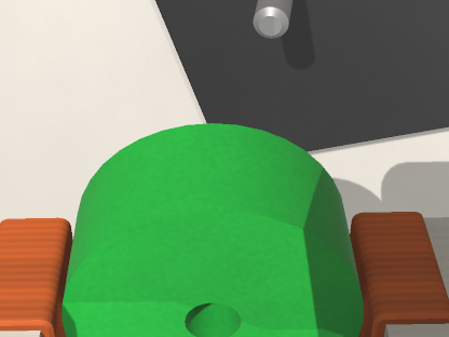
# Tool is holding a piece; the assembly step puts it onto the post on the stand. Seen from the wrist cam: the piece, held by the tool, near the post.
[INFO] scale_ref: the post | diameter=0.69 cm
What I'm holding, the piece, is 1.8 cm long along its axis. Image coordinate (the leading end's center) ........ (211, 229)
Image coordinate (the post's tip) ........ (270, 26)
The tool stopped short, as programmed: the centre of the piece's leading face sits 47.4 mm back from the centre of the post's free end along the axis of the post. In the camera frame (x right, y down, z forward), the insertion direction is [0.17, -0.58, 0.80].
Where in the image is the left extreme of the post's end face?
(259, 23)
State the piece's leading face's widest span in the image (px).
267 px
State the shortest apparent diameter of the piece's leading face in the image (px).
194 px
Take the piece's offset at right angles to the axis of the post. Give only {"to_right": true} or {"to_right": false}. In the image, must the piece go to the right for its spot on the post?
{"to_right": true}
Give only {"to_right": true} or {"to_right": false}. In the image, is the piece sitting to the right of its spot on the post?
{"to_right": false}
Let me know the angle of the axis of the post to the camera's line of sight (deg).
30.1°
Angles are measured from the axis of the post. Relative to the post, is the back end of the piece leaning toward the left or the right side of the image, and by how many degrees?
Toward the right side, 9.8 degrees
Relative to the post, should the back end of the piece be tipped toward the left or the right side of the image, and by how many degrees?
Toward the left side, 9.8 degrees
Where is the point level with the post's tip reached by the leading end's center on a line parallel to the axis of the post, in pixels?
(248, 66)
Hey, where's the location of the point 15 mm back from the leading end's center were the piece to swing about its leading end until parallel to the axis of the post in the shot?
(194, 302)
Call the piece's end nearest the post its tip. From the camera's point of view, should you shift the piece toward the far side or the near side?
The near side
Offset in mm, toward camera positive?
-10.1 mm
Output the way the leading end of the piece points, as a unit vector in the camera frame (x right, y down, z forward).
[-0.01, -0.59, 0.81]
